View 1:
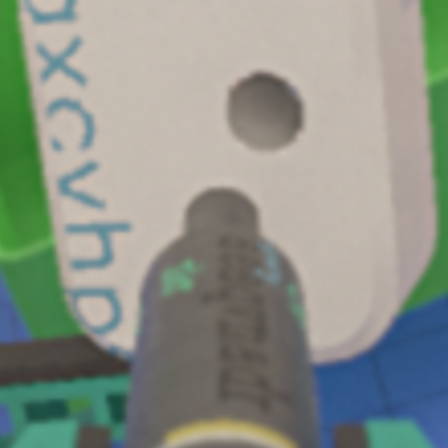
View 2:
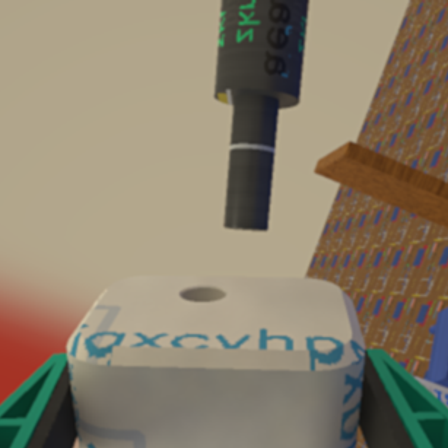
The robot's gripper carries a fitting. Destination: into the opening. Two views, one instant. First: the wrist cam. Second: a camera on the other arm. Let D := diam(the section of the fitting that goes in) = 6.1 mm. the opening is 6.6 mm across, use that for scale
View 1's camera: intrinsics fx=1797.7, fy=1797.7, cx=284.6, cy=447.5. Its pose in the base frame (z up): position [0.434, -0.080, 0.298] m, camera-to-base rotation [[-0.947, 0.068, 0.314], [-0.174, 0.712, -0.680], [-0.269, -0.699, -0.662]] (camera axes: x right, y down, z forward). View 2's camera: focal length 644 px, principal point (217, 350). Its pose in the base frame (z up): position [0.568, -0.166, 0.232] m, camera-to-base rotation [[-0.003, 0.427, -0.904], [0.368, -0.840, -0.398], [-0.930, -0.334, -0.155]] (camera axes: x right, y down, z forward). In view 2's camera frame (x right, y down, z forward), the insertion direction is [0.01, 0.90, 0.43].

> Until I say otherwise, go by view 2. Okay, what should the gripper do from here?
Tilt the fitting's back end 5 degrees left and 17 degrees toward the camera, pivoting on its leading end. Move the fitting 6 mm left and 2 mm away from the camera. Then guide it straight in.
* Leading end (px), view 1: (221, 223)
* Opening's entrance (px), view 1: (263, 114)
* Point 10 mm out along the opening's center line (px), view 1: (227, 144)
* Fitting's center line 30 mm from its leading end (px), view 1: (222, 381)
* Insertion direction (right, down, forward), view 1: [0.26, -0.39, 0.88]
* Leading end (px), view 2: (245, 229)
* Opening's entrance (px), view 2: (203, 293)
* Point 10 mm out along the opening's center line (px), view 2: (201, 225)
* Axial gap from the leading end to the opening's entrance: 10 mm
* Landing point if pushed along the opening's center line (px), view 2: (245, 297)
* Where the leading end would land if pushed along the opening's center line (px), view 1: (257, 189)
